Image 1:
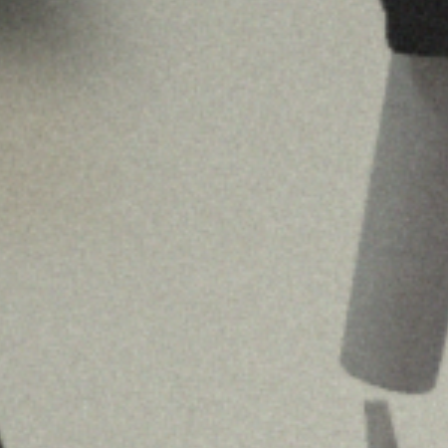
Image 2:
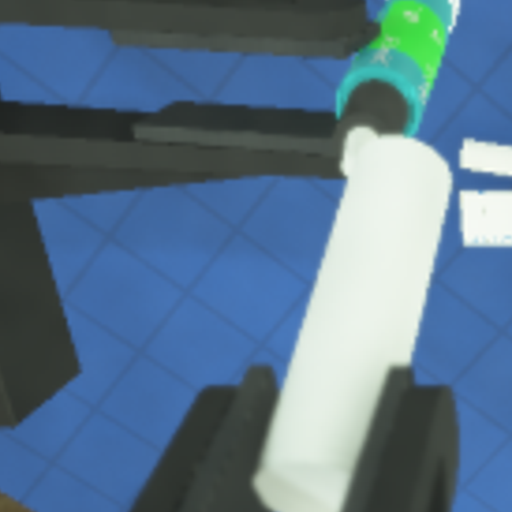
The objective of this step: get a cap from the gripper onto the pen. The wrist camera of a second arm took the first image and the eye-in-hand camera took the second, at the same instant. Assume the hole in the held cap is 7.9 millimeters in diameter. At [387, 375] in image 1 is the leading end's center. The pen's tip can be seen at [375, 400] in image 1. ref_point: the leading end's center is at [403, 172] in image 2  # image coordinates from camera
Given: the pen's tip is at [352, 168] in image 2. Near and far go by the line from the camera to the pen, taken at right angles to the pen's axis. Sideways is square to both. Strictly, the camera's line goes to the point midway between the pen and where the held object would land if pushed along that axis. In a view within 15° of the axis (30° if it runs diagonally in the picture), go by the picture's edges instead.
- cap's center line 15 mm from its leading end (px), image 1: [417, 225]
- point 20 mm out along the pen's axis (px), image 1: [343, 174]
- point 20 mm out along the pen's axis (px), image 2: [318, 247]
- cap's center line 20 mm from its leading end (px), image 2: [363, 320]
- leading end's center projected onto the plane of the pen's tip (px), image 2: [405, 166]
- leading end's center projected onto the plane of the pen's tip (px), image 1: [390, 393]

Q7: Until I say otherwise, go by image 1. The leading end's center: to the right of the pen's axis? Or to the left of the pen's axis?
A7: right

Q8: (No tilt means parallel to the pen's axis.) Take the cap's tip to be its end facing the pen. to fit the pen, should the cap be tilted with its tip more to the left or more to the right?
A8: right

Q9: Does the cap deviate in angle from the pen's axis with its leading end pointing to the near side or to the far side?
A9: far side

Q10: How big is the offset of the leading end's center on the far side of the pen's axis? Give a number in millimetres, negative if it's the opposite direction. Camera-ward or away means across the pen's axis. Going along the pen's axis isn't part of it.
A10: 5

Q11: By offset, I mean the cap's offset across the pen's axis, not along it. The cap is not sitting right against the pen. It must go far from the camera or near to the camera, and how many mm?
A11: Near to the camera, by 5 mm.
